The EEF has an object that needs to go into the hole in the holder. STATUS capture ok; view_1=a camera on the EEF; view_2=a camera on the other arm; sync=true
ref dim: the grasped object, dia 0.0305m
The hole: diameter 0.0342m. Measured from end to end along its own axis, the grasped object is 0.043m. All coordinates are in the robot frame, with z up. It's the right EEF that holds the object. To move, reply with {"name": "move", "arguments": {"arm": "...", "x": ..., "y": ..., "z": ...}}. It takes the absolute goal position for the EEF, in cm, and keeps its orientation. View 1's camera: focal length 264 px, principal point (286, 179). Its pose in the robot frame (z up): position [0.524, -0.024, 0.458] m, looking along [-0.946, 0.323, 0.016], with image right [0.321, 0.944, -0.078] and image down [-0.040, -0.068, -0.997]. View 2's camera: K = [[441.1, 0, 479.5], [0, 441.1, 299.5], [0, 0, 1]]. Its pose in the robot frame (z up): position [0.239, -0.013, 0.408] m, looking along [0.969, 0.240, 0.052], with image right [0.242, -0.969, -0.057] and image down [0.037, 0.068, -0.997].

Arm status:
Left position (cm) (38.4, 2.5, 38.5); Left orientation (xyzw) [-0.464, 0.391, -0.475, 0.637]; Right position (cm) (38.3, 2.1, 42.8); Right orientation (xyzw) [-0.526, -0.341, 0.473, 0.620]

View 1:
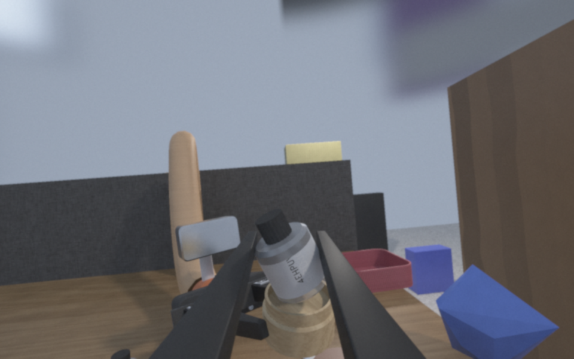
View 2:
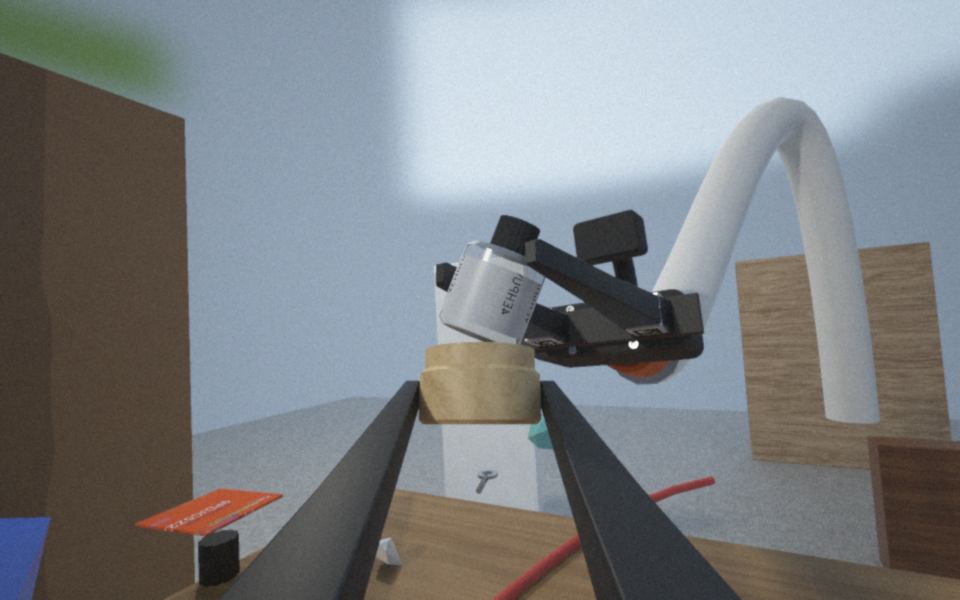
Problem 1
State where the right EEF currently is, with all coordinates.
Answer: (38.3, 2.1, 42.8)
